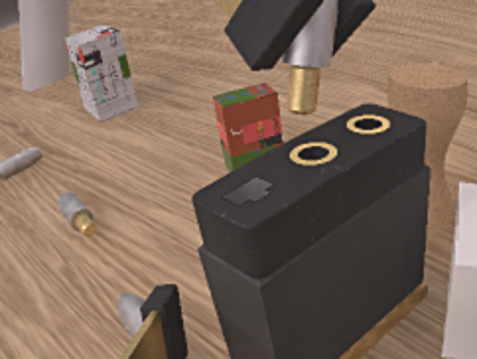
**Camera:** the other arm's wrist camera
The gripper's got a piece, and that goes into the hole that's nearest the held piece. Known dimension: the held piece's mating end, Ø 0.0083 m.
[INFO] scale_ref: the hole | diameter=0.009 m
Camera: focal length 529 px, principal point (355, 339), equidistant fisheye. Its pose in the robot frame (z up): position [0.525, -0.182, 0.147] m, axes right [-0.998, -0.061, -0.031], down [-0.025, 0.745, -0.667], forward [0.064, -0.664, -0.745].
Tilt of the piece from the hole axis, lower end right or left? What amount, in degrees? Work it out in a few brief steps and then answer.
Lower end at (300, 112)
20 mm back along its center line: (308, 41)
If it were straight, that would be at (294, 44)
The difference has a component of 14.3 px right
At about 3.87 px/mm, that's 14.3 / 3.87 = 3.7 mm
Its rear end leans asin(3.7 / 20) = 11° that way, so its lower end points left
So: Left, 11°

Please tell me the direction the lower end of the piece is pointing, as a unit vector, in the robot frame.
[0.15, 0.22, -0.96]

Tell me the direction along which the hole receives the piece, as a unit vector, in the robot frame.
[0.00, 0.00, -1.00]

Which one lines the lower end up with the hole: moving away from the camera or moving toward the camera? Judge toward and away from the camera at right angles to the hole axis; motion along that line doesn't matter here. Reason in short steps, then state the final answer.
Lower end at (300, 112), hole at (313, 153)
Gap along the axis ≈ 11.8 mm
Pushed straight in, it lands at (304, 149)
Its miss has a component of 4.5 px away from the camera
Scale that way ≈ 1.6 px/mm
Offset = 4.5 / 1.6 = 2.8 mm
So: Toward

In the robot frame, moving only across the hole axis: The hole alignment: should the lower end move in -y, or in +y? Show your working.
Move right ≈ 2.5 mm, along [-0.98, -0.17, 0.00]
Move away from the camera ≈ -2.8 mm, along [0.17, -0.98, 0.00]
y: 2.5 × -0.17 + -2.8 × -0.98 = 2.3 mm
So: +y

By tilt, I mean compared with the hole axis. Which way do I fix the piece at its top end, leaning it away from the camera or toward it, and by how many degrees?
Toward the camera, 11°

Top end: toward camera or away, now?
away
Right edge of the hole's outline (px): (329, 151)
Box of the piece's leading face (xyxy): [290, 110, 311, 114]
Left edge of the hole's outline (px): (297, 154)
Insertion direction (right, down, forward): [0.03, 0.67, 0.74]
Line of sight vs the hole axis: 62°
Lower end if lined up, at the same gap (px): (310, 115)
